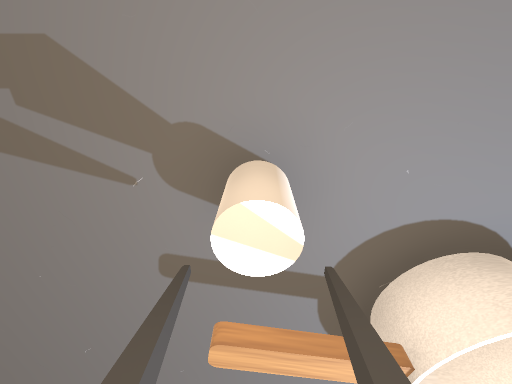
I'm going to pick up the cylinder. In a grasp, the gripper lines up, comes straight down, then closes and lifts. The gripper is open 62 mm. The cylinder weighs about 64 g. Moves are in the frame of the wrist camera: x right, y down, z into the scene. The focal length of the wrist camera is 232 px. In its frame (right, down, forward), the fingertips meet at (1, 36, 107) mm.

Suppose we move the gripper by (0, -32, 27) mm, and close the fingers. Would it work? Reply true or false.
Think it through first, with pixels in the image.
Open fingertips: (203, 198) and (311, 199)
Their height above the table: 17 mm
Way in: clear.
The fingers overlap it by 36 mm from their tips.
Width at the pads: 41 mm
Once gripped, the pads press on it head-on.
Weight: about 64 g
Center of mass: (257, 211), 3 mm horizontally from the middle of where it's gripped
The pads can hold that.
Answer: true

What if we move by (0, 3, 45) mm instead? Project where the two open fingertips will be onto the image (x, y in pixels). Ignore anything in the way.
(210, 250) and (304, 251)

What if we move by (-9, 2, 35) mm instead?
(191, 253) and (292, 254)
